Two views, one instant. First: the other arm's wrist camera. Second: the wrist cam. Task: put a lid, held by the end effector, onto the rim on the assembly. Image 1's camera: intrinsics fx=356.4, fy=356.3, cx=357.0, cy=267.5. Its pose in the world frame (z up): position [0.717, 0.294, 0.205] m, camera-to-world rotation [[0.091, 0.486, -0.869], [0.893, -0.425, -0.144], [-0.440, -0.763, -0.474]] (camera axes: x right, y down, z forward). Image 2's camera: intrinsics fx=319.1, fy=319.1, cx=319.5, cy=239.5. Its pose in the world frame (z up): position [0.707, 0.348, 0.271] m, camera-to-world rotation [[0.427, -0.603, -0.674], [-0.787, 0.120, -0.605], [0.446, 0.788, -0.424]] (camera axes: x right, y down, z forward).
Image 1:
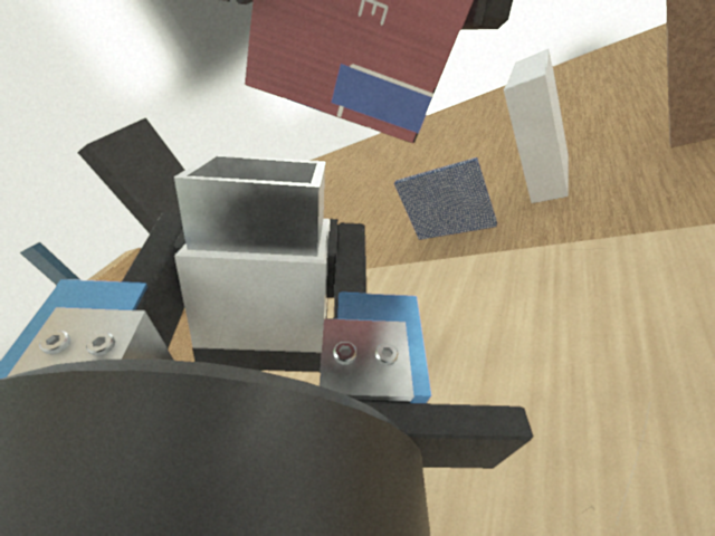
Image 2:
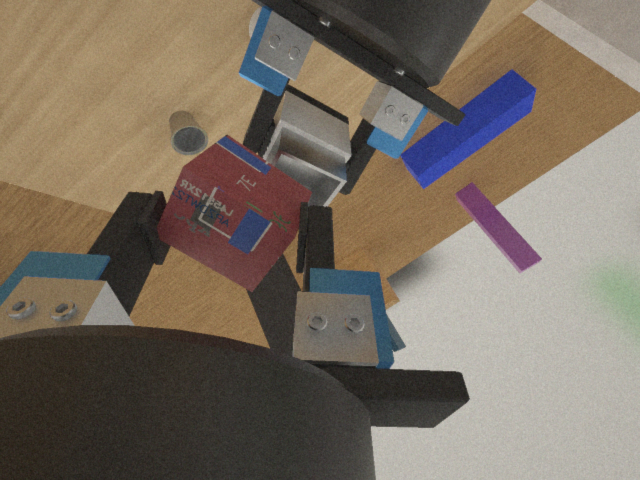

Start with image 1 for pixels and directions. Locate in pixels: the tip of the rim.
(259, 168)

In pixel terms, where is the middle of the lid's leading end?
(339, 101)

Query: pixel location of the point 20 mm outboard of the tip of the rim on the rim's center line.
(253, 75)

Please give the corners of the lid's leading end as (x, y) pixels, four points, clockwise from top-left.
(244, 85), (279, 66), (408, 112), (414, 144)

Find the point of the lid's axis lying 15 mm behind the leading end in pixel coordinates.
(359, 23)

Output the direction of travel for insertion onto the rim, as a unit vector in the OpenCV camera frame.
[-0.07, 0.87, 0.48]

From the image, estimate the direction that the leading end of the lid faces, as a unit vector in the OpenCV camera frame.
[-0.30, 0.76, 0.58]

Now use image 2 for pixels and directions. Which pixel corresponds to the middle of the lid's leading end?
(253, 192)

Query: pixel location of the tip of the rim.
(300, 186)

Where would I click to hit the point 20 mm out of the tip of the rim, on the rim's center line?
(298, 219)

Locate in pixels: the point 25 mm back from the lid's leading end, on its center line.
(227, 227)

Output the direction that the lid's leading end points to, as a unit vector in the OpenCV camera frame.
[0.14, -0.55, 0.82]

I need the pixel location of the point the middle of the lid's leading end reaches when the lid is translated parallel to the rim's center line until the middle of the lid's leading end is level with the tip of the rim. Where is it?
(259, 165)

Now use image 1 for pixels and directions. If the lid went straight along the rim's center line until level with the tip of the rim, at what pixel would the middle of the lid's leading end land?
(336, 174)

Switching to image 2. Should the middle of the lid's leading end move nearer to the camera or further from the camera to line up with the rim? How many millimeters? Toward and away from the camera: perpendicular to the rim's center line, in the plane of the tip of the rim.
Further, 6.5 mm

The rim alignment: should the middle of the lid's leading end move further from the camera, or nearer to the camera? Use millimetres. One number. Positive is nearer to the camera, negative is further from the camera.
-6.5

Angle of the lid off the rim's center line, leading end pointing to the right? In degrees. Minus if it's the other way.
10

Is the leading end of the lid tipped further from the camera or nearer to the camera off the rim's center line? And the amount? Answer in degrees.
Further, 12 degrees

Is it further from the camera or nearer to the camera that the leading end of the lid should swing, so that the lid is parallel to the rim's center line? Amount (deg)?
Nearer, 12 degrees

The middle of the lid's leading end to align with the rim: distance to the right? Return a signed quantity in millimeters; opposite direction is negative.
17.6

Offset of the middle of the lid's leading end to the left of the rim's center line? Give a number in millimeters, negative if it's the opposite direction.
17.6

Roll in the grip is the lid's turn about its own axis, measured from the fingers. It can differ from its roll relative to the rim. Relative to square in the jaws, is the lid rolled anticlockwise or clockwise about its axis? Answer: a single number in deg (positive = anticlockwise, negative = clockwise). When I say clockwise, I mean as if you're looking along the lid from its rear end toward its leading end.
-28

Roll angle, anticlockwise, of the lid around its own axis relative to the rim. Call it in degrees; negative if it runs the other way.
-4

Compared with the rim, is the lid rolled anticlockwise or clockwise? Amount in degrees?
Clockwise, 4 degrees
